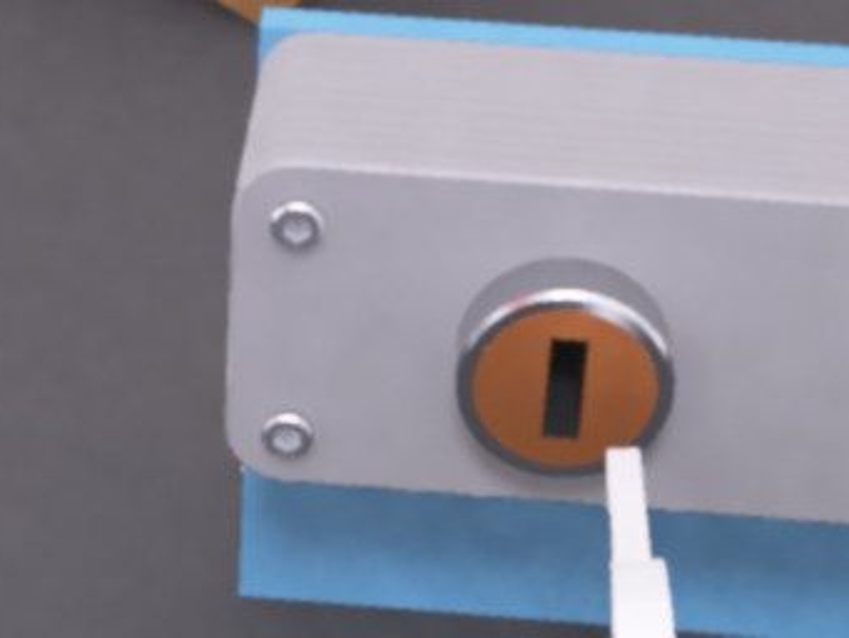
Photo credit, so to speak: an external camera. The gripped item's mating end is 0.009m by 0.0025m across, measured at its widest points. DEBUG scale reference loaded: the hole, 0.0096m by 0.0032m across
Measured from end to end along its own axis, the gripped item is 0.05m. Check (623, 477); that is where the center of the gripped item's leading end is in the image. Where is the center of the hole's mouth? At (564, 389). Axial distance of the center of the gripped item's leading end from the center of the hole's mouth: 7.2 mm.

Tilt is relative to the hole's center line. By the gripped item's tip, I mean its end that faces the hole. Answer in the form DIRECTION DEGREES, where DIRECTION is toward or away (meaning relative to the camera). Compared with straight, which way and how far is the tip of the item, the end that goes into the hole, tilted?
away 2

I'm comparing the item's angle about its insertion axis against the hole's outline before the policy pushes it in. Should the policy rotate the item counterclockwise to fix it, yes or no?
No.

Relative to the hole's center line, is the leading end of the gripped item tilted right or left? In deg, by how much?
0°

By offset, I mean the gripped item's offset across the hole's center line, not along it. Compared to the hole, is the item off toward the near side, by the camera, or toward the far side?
Toward the far side, 4 mm.

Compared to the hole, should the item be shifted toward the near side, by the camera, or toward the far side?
Toward the near side, 4 mm.
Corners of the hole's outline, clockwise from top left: (550, 337), (589, 340), (579, 439), (540, 437)
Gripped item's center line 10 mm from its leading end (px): (629, 549)
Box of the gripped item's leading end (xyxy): [606, 462, 639, 492]
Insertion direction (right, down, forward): [0.07, -0.42, 0.91]
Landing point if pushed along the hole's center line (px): (619, 426)
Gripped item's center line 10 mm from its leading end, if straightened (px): (629, 554)
